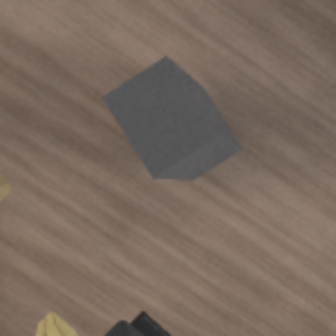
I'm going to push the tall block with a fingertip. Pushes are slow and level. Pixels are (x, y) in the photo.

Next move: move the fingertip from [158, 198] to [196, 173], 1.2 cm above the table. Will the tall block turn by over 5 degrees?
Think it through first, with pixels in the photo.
In the photo, it goes mostly right.
The center of mass is at [182, 126]. Projected to the push's height, it's at [195, 132].
The push's line passes below the center of mass.
Pushing right, below the center of mass, turns it counterclockwise.
Answer: Yes
